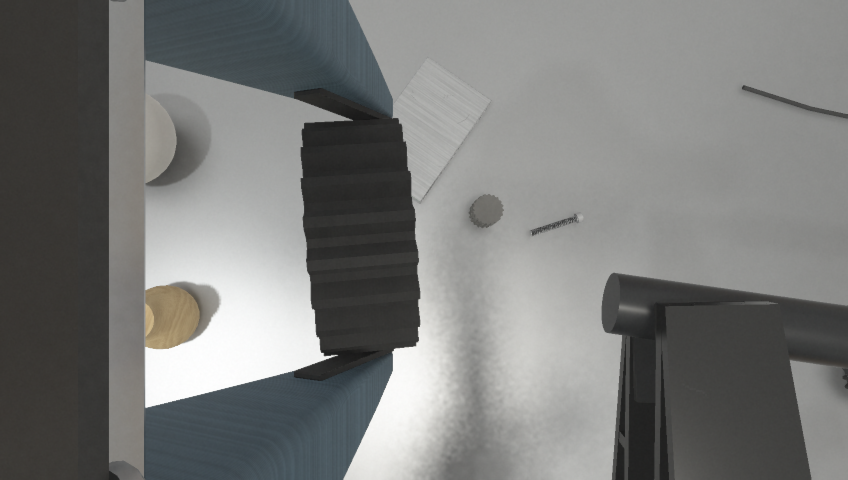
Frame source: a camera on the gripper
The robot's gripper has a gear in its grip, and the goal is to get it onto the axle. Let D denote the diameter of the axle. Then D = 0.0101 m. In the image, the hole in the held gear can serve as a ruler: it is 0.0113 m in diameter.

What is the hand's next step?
Swing the gear's rear end 13° up in the image and 11° farther from the camera, pivoting on its leading end. Move the gear 6.9 mm down in the image and 2.8 mm closer to the camera. Then guide it straight on.
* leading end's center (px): (404, 232)
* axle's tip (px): (610, 302)
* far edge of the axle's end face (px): (602, 300)
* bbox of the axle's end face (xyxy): [601, 272, 620, 332]
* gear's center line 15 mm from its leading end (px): (318, 239)
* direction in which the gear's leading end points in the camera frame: [0.99, -0.08, 0.13]
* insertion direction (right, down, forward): [0.99, 0.14, -0.07]
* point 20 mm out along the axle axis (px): (490, 285)
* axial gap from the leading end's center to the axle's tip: 36.0 mm
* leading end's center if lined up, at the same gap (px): (397, 271)
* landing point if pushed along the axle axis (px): (610, 261)
